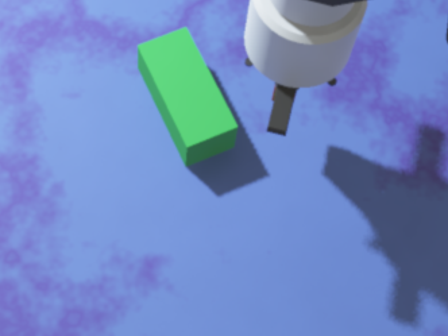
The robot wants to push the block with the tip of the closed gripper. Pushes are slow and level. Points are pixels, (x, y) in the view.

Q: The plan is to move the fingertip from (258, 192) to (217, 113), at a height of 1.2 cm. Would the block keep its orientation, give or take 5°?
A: No.
